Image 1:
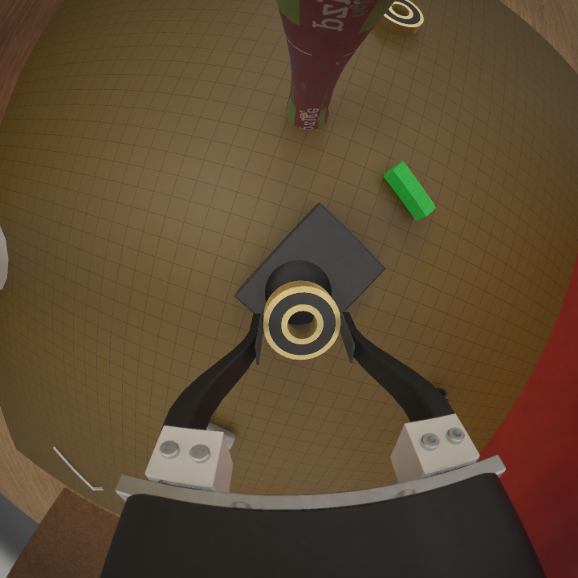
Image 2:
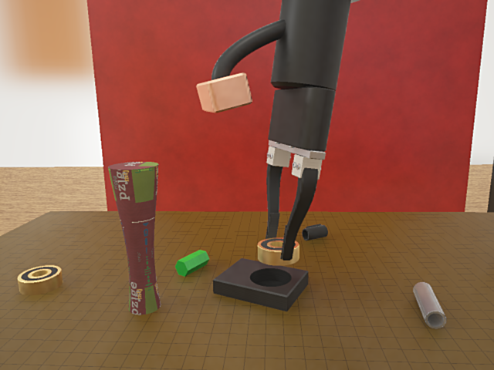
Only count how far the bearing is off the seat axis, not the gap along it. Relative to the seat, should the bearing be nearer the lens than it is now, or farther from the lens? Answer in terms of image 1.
Nearer
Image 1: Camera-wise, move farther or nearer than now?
Nearer
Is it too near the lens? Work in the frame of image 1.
No
